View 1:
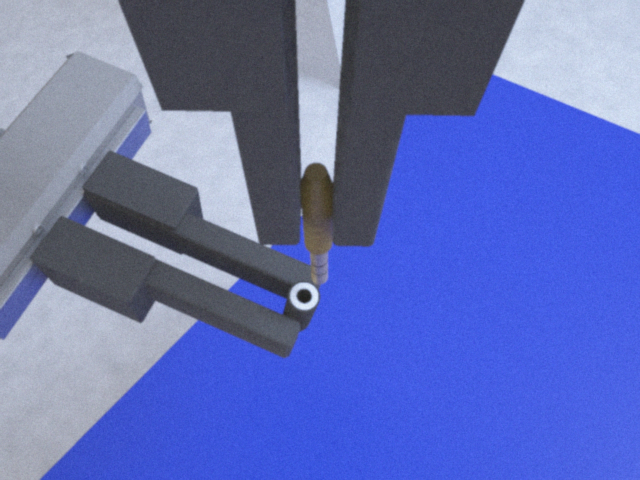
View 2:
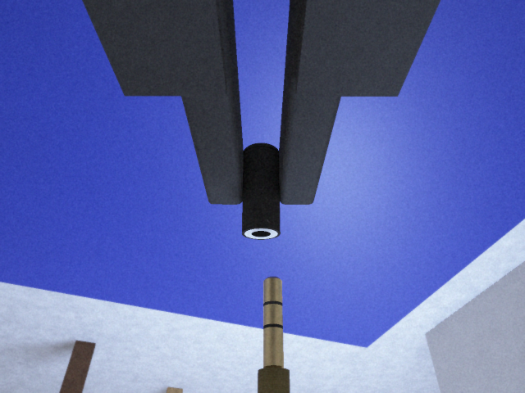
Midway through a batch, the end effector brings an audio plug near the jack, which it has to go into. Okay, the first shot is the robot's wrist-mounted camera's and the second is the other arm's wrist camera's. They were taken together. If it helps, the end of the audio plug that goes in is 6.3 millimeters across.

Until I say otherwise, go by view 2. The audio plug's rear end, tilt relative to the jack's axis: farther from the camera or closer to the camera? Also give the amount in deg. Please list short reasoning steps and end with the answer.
If it were straight, the audio plug would be seen about 77° from end-on
It's seen about 68° from end-on
Its rear end leans 77 - 68 = 9° closer to the camera, so its tip points farther from the camera
Answer: 9 deg closer
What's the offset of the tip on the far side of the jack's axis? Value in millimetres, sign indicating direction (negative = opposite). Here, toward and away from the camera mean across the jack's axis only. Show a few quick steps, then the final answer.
View 2: tip at (272, 278), jack at (261, 233)
View 1: tip at (319, 277), jack at (304, 296)
Let g be the gap along the axis, d the offset away from view 2's camera, and s the offset to the right in view 2
s ≈ 4.0 mm
In view 2 it looks 15.4 mm out along the axis: 0.95 g + 0.32 d = 15.4
In view 1 it looks 3.3 mm across the axis (right is positive): 1.0 d + 0.06 s = 3.3
Solving: g = 15.2 mm, d = 3.1 mm
Answer: 3.1
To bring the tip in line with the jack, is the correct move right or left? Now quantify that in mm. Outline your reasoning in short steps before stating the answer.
Tip at (272, 278), jack at (261, 233)
Gap along the axis ≈ 15.2 mm
Pushed straight in, it lands at (272, 236)
Its miss has a component of 11.3 px right
Scale that way ≈ 2.83 px/mm
Offset = 11.3 / 2.83 = 4.0 mm
Answer: 4.0 mm left
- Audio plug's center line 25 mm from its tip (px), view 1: (318, 248)
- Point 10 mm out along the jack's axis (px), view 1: (307, 288)
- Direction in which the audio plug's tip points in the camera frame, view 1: [0.01, 0.47, 0.88]
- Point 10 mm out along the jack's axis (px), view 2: (261, 261)
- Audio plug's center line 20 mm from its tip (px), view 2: (273, 337)
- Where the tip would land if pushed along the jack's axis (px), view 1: (314, 290)
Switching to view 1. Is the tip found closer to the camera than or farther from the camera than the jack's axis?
Farther
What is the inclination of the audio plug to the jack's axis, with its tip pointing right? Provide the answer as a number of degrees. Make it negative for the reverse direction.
10
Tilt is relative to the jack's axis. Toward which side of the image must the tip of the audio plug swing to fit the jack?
Left
